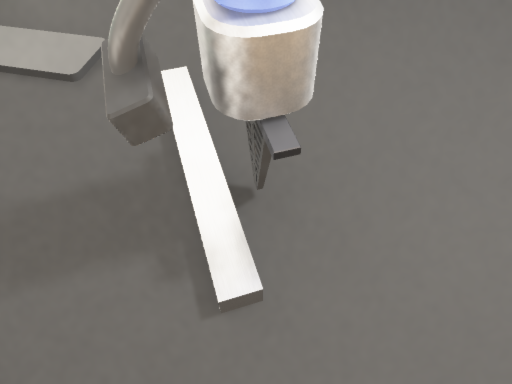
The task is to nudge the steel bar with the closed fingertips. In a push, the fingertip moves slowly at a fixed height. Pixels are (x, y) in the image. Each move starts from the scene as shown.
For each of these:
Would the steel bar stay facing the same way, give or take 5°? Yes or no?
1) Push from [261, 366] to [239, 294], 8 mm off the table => Yes
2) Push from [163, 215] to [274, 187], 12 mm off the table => No
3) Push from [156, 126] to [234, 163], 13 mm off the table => No
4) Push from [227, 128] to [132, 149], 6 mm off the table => No
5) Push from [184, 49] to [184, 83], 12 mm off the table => Yes
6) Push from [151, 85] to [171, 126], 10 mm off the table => Yes
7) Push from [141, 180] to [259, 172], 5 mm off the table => No
